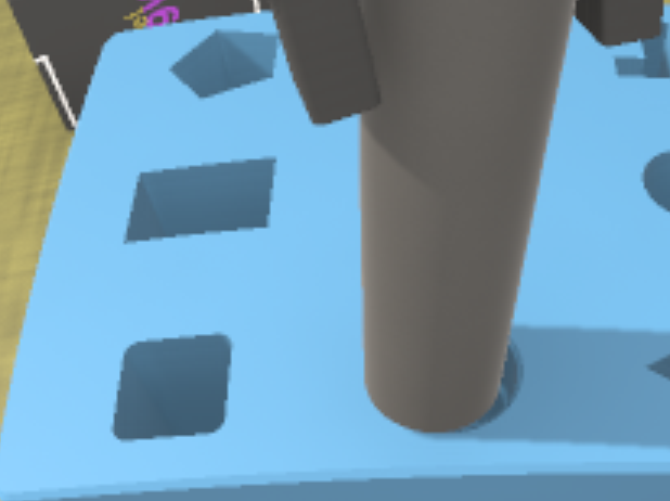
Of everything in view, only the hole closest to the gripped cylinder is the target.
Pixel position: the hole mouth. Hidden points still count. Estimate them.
[449, 369]
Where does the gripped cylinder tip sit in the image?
[432, 375]
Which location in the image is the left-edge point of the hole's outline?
[382, 373]
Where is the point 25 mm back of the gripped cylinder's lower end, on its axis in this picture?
[439, 293]
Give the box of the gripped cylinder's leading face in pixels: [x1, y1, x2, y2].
[364, 323, 500, 432]
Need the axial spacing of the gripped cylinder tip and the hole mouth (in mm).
1.4
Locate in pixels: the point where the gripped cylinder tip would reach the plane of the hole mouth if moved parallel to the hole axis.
[432, 379]
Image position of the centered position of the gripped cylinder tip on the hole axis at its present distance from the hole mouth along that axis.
[449, 365]
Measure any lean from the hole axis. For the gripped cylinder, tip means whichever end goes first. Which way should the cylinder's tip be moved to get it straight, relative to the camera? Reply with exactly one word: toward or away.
away
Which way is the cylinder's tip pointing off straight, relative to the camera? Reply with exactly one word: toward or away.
toward
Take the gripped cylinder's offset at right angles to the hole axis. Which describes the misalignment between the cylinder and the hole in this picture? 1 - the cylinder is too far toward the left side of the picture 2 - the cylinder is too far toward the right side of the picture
1
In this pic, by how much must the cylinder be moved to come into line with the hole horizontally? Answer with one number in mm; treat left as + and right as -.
-3.4 mm
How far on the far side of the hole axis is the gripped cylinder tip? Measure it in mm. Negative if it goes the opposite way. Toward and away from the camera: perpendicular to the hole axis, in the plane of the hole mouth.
-2.2
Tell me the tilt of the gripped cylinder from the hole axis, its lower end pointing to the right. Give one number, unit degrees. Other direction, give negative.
-5
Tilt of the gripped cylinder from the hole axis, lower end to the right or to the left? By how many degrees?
5° left
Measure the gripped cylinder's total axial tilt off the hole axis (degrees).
6
